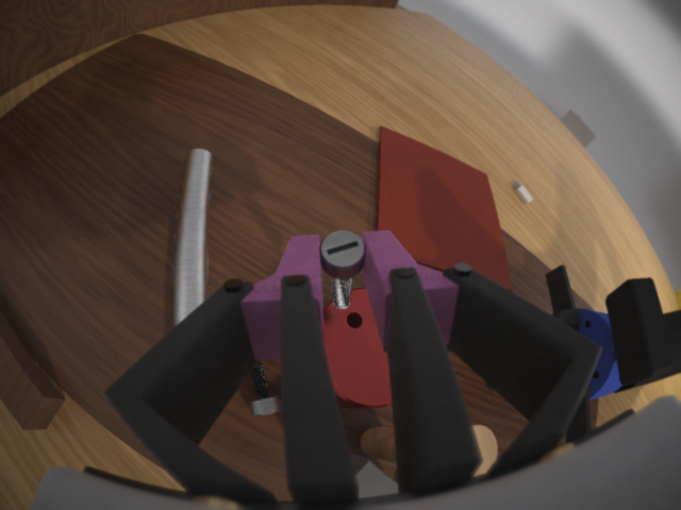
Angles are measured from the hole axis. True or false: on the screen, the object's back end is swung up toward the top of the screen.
True
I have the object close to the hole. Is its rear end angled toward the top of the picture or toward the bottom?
Top
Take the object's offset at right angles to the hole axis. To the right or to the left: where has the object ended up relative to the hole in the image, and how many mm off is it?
To the left, 10.9 mm
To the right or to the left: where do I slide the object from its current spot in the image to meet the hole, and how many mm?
To the right, 10.9 mm
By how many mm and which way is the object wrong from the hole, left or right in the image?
10.9 mm left
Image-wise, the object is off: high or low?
High
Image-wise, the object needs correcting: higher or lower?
Lower
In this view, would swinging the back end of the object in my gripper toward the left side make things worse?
Yes
